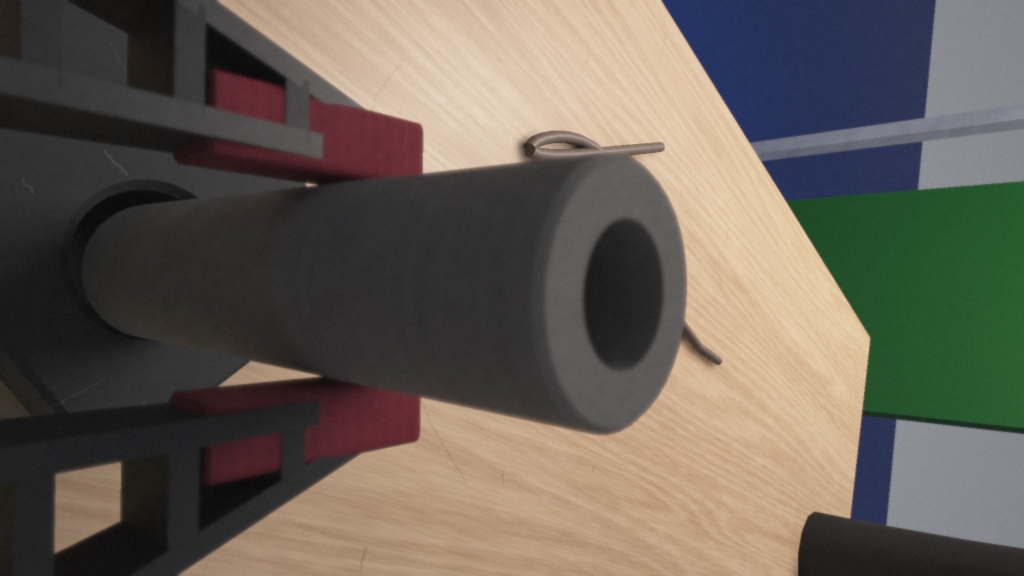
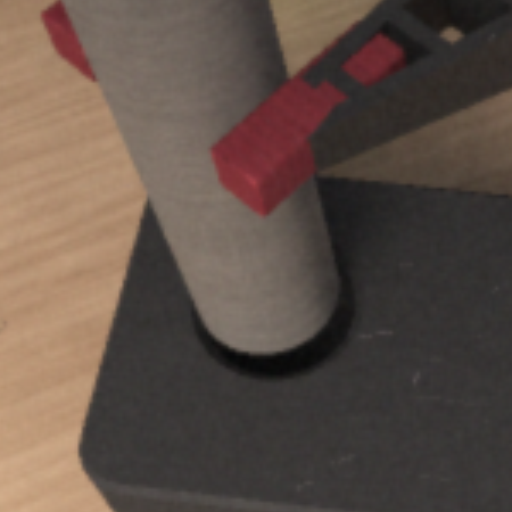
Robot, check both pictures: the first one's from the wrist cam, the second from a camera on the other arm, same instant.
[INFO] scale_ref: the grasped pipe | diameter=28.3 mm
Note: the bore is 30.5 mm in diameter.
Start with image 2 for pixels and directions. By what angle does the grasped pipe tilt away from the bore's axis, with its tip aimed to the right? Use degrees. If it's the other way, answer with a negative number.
1

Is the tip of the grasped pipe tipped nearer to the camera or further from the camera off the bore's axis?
nearer

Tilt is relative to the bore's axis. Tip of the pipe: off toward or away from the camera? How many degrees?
Toward, 2°

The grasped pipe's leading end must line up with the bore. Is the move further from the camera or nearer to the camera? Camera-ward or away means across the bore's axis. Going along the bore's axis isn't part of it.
nearer
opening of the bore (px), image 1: (153, 260)
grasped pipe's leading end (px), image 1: (157, 271)
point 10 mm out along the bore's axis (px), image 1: (173, 258)
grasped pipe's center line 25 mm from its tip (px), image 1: (211, 274)
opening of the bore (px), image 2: (278, 301)
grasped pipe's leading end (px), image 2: (268, 290)
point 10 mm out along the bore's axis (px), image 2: (271, 277)
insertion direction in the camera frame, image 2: [-0.01, 0.46, 0.89]
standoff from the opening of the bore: 2 mm
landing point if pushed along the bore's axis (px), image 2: (269, 294)
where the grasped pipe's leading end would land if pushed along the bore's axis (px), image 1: (153, 271)
